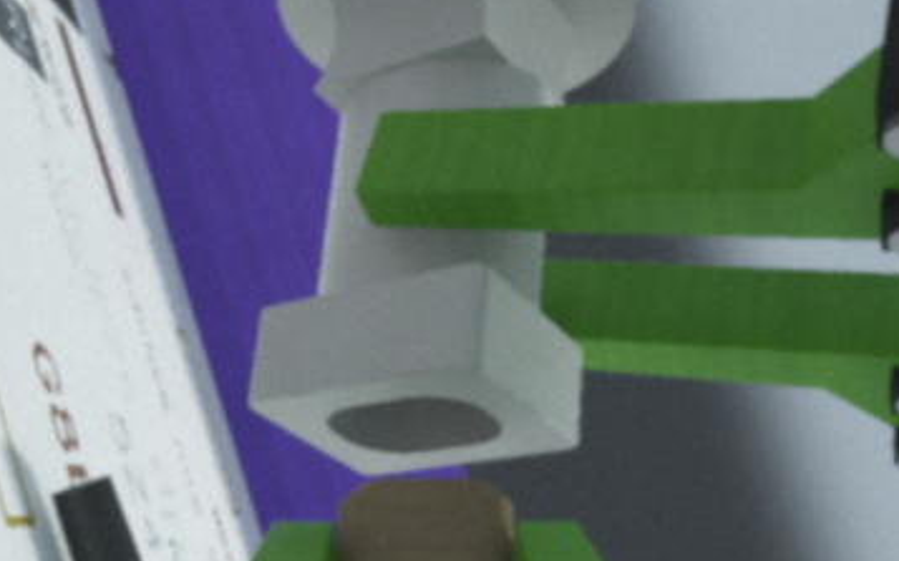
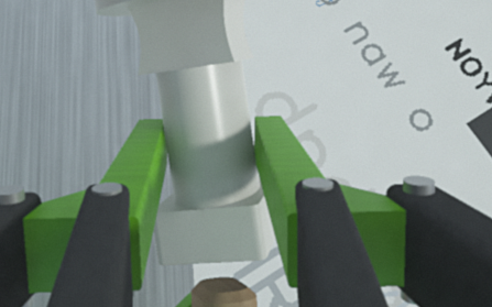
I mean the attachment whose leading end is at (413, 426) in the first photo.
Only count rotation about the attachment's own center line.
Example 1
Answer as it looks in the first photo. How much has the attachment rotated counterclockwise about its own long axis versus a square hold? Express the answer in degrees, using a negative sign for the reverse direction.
+14
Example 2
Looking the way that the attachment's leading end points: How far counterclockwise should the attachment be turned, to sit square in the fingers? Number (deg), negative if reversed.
+14
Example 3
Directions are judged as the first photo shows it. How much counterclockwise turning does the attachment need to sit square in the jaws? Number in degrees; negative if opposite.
-14
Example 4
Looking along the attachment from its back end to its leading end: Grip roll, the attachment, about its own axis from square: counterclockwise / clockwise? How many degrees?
clockwise, 14°
